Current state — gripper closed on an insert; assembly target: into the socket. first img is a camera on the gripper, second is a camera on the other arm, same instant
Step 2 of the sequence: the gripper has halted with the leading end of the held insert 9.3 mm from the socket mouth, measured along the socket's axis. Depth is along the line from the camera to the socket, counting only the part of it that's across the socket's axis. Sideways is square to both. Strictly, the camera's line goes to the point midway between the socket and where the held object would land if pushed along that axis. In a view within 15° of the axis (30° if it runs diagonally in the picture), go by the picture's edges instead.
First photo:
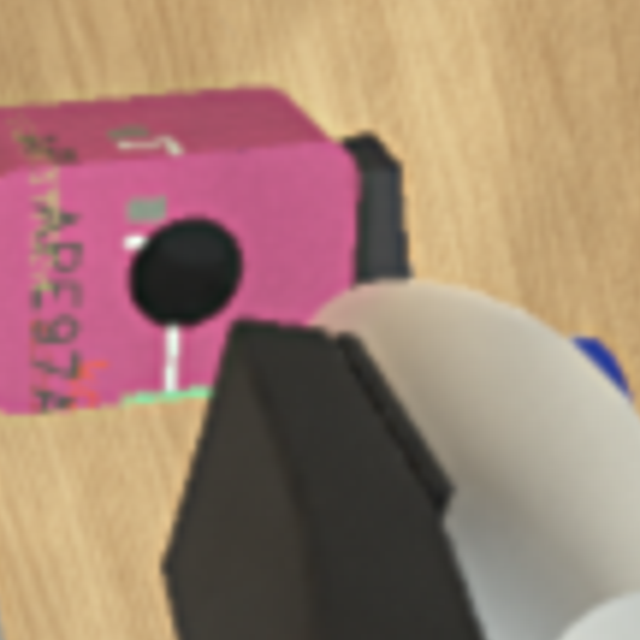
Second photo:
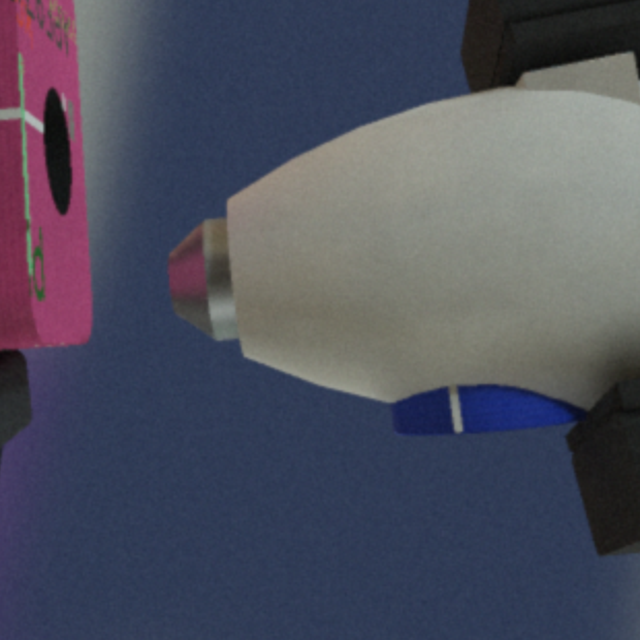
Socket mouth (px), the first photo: (186, 273)
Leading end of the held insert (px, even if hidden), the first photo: (346, 325)
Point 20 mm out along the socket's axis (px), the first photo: (256, 372)
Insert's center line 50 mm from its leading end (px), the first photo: (589, 632)
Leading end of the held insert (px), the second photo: (173, 283)
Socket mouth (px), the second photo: (58, 151)
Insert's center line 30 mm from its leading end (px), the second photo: (551, 245)
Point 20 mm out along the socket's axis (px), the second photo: (292, 129)
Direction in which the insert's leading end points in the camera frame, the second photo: [-0.99, 0.11, 0.09]
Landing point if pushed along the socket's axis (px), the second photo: (60, 292)
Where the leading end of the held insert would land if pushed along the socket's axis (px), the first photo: (311, 282)

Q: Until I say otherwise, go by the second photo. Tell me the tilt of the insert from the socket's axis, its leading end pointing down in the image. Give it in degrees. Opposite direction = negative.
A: 1

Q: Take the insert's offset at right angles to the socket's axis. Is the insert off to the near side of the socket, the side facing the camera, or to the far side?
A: near

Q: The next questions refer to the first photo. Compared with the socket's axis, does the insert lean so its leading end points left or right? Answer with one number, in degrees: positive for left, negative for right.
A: -1

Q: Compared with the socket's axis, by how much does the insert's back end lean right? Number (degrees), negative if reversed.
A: -1
